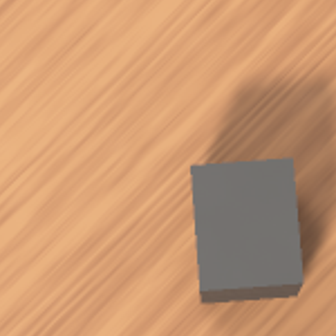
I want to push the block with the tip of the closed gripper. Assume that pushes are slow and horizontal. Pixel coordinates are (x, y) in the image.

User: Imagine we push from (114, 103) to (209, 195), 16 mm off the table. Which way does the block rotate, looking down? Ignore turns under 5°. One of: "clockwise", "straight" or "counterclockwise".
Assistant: straight
